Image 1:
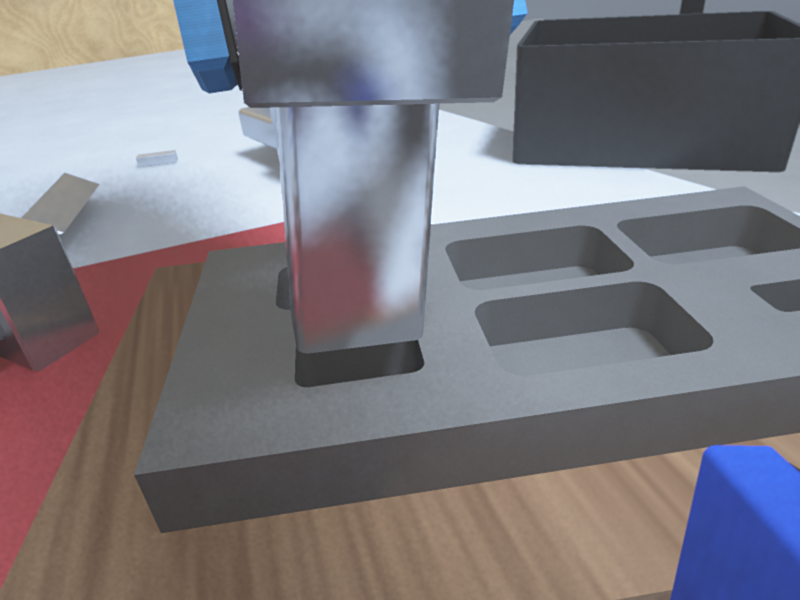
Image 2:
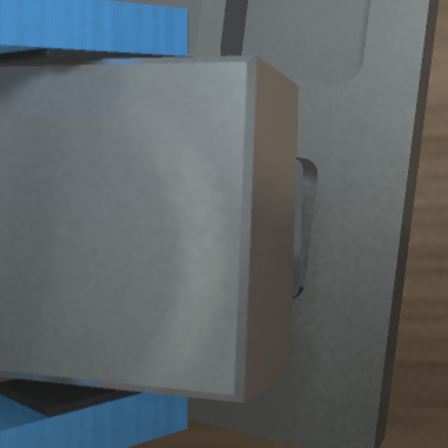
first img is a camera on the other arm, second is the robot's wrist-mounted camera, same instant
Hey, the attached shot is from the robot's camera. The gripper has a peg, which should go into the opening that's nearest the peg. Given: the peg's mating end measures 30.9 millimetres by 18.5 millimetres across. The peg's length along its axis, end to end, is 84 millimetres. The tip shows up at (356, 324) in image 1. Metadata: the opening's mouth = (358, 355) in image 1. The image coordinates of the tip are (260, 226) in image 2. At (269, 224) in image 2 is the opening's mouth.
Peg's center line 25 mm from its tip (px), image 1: (355, 233)
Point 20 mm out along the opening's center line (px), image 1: (349, 289)
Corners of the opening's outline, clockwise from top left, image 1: (295, 340), (414, 324), (427, 370), (294, 389)
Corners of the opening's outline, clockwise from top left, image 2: (236, 148), (319, 160), (302, 301), (219, 285)
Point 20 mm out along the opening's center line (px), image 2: (242, 232)
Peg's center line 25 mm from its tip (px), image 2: (226, 224)
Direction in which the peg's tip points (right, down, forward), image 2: [0.31, 0.13, 0.94]
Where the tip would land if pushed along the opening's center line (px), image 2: (273, 222)
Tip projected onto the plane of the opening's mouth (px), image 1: (360, 356)
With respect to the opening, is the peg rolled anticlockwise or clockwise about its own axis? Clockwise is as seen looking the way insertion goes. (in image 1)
Anticlockwise
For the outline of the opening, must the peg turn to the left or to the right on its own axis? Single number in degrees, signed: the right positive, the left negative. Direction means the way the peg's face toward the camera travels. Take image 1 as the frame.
-7
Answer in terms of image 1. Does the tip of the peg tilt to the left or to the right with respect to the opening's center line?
Left
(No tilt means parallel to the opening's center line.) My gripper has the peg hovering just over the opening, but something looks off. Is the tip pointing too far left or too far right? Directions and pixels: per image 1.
Too far left.
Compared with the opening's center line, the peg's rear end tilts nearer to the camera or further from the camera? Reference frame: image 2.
Nearer
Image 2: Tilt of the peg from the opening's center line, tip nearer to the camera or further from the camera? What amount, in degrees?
Further, 3°
